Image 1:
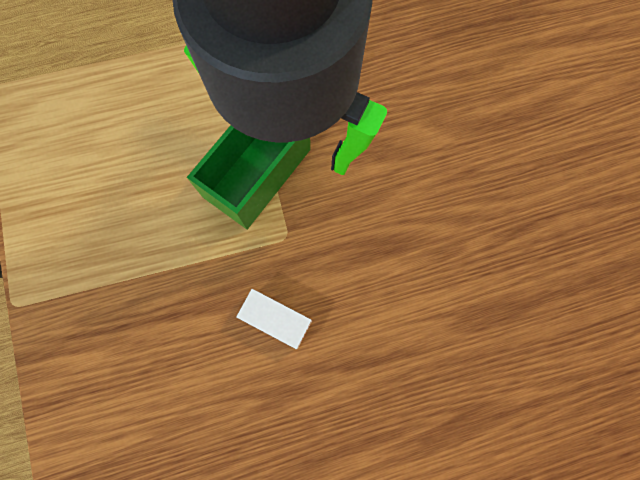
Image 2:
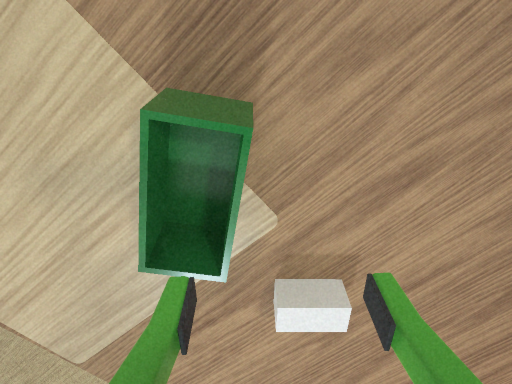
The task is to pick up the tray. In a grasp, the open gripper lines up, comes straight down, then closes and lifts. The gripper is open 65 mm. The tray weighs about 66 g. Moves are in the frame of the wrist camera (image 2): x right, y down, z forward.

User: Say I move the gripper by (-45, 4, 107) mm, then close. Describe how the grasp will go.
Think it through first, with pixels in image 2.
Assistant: Open fingertips: (159, 249) and (251, 248)
Their height above the table: 17 mm
Way in: clear.
The fingers overlap it by 36 mm from their tips.
They meet a corner or a slope.
That's too steep for friction to hold.
Answer: It slips out as the fingers close.

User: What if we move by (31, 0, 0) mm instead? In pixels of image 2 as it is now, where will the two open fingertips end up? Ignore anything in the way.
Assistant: (277, 288) and (446, 285)

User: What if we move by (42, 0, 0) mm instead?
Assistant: (304, 288) and (472, 285)
